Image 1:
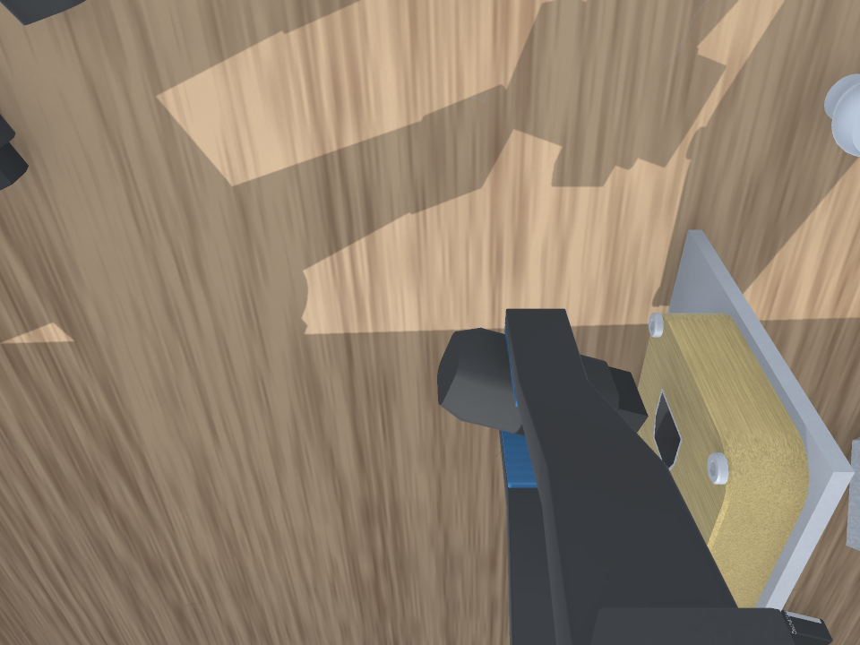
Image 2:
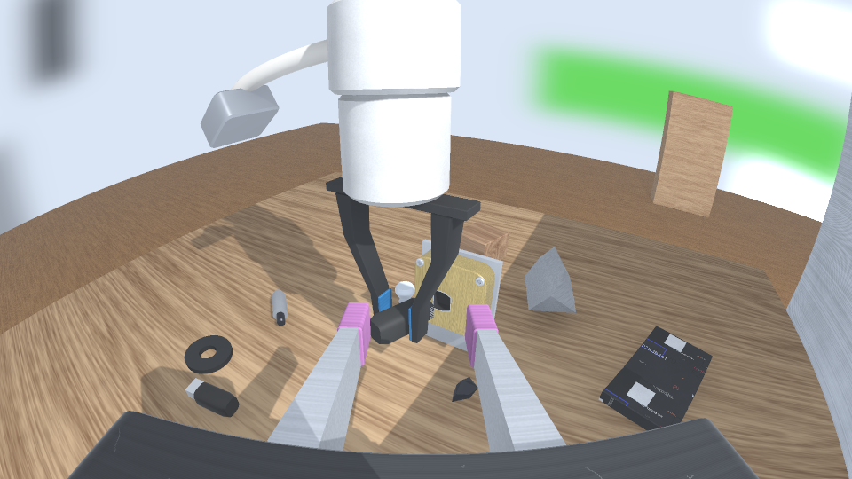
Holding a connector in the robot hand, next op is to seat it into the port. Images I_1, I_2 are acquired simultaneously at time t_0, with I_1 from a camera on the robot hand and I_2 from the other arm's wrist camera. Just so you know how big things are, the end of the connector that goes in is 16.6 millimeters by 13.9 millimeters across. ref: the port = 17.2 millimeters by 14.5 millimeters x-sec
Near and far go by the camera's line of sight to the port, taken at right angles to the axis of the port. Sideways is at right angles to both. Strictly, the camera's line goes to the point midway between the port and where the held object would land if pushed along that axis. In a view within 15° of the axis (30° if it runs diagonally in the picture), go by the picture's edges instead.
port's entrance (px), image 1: (665, 434)
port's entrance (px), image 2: (441, 301)
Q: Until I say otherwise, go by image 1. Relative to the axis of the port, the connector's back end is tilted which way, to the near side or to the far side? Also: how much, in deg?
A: 14 degrees to the near side
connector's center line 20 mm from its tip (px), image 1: (556, 395)
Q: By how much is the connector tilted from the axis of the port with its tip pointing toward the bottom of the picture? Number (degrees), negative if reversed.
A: 13
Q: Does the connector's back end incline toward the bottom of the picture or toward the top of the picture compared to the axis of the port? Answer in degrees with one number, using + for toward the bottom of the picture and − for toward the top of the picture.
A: -13
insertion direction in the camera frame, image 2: [0.51, -0.37, 0.77]
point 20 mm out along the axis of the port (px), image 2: (428, 315)
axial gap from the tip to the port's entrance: 10.7 mm
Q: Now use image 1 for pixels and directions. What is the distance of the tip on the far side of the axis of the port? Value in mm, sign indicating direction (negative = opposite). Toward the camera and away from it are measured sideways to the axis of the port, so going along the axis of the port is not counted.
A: -3.3
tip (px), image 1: (626, 413)
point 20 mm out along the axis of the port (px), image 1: (588, 434)
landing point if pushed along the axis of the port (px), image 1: (668, 413)
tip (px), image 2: (427, 307)
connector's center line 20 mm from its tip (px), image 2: (407, 317)
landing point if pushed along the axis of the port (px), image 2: (434, 300)
